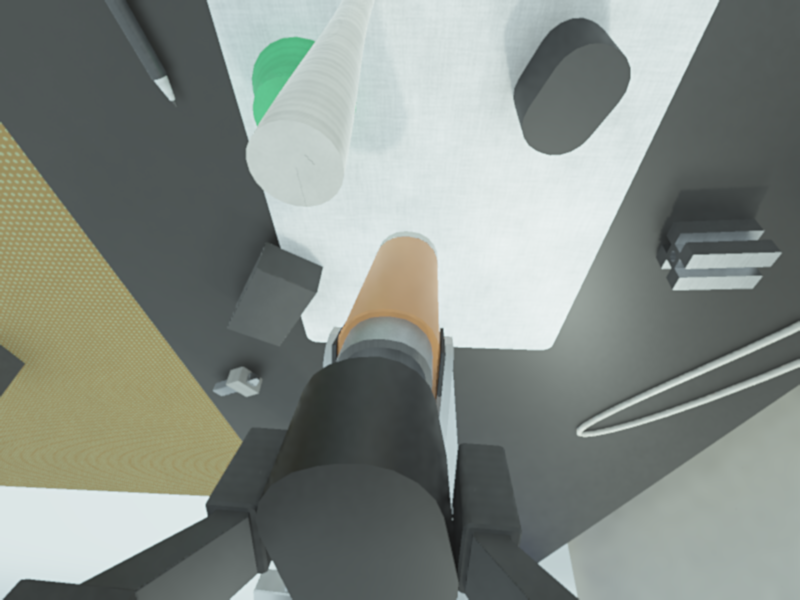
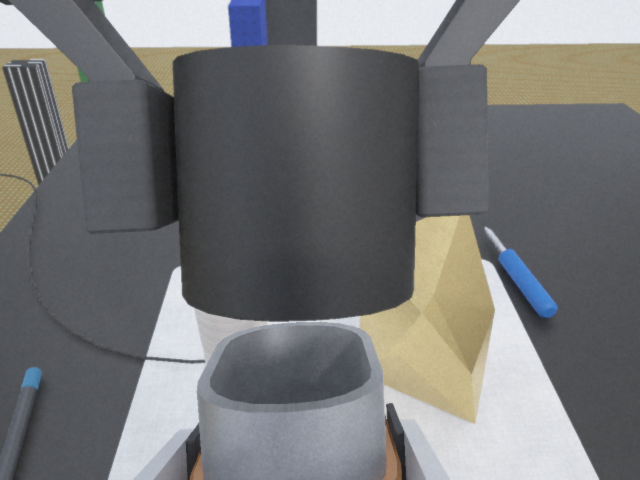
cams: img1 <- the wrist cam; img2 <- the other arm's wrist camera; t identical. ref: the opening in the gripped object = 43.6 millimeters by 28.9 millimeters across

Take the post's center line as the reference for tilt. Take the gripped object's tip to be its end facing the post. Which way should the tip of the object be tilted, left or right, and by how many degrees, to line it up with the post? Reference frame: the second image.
Right, 2 degrees
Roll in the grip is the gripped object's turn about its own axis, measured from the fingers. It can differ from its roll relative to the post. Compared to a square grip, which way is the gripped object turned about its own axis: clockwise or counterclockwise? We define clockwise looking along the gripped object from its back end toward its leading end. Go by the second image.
Counterclockwise
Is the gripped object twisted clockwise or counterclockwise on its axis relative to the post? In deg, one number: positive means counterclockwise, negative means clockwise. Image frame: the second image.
13
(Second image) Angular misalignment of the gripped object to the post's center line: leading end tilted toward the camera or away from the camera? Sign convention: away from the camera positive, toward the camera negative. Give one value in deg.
2
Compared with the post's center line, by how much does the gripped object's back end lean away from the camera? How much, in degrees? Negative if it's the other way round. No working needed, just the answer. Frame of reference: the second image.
-2
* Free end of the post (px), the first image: (382, 405)
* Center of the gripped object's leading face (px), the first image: (376, 436)
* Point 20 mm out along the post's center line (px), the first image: (372, 457)
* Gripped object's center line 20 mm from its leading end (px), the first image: (368, 506)
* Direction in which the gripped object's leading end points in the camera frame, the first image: [0.03, -0.42, 0.91]
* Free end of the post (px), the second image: (292, 356)
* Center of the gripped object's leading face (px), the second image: (288, 277)
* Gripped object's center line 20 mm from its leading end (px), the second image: (286, 150)
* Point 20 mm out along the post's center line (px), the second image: (285, 233)
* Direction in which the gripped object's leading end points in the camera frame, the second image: [0.00, 0.99, 0.15]
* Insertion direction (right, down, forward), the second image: [0.05, 0.99, 0.11]
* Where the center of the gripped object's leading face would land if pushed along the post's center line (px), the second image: (292, 356)
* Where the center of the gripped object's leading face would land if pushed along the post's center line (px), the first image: (382, 404)
